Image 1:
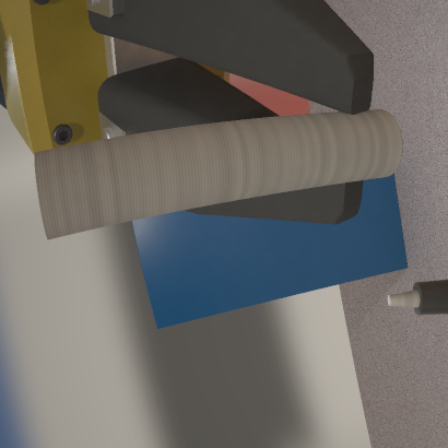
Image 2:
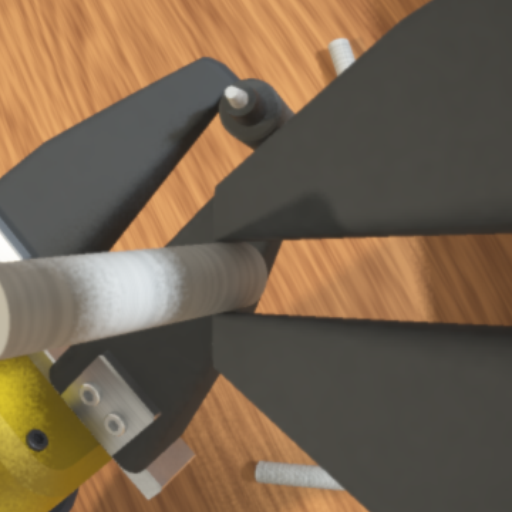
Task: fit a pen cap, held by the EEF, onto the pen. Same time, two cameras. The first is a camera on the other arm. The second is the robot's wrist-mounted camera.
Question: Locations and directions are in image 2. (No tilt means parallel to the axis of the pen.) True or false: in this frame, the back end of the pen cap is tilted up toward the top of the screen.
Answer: False
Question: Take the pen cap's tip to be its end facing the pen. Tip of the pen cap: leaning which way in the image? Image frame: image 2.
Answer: Right
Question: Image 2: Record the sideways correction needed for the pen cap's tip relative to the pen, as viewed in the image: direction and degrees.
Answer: Left, 20°
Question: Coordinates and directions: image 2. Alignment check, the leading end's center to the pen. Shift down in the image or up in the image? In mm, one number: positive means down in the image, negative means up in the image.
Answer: -29
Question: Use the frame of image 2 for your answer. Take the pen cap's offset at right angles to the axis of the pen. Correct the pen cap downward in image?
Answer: No
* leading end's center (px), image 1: (383, 143)
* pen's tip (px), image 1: (389, 300)
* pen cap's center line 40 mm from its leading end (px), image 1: (91, 185)
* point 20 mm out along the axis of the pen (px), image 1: (272, 307)
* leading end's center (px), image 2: (240, 274)
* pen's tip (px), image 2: (231, 92)
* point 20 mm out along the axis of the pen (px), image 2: (192, 58)
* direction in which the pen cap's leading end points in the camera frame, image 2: [0.63, -0.10, 0.77]
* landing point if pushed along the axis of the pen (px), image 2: (246, 273)
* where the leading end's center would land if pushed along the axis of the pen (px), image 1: (412, 143)
